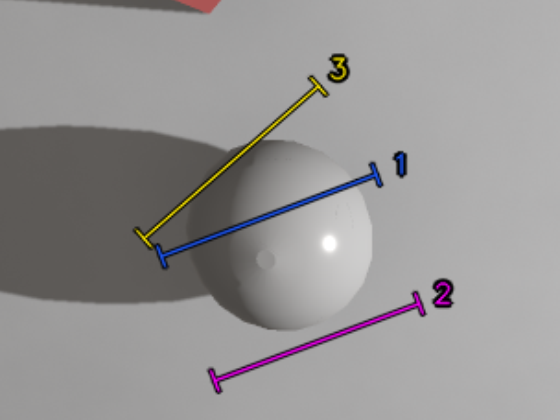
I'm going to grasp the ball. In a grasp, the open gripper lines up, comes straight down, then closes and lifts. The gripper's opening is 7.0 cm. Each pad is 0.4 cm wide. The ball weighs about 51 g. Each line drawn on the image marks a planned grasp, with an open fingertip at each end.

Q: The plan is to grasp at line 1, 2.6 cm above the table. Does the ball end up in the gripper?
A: Yes
